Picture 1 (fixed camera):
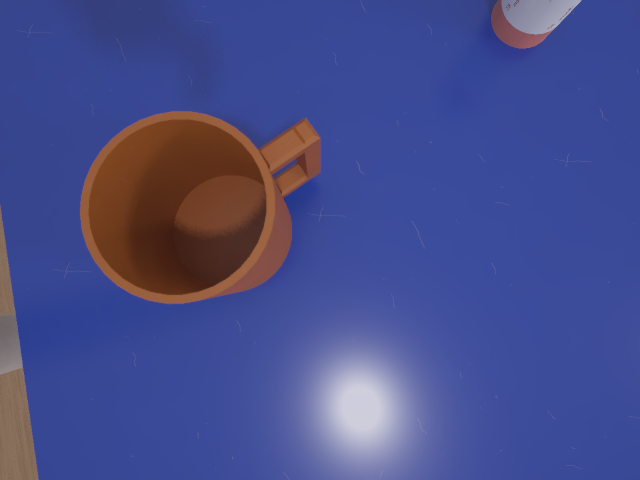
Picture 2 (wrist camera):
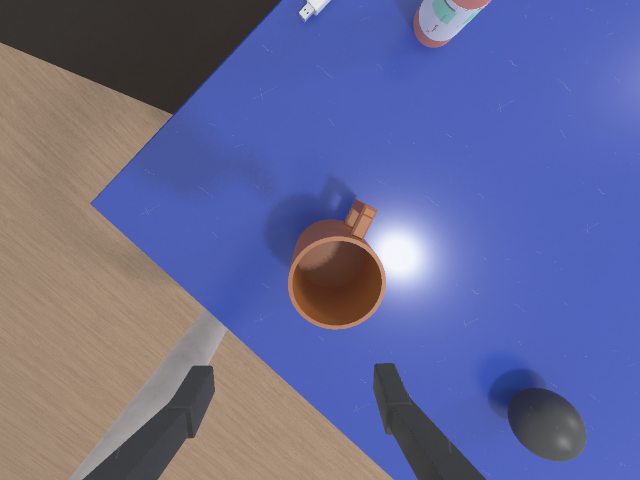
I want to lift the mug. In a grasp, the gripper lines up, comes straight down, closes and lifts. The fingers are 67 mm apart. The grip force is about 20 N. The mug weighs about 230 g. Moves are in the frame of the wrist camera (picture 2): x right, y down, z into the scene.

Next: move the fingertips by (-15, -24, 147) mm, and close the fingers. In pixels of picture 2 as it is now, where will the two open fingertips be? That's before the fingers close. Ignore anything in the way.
(255, 277) and (328, 277)

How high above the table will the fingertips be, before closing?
63 mm

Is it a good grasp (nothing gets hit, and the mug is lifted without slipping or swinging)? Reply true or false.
true

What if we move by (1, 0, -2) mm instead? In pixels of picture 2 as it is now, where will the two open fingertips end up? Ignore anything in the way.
(215, 381) and (377, 379)

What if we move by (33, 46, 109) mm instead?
(305, 373) and (391, 372)

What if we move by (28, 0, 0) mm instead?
(280, 378) and (438, 376)

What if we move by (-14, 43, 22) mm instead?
(202, 446) and (338, 443)
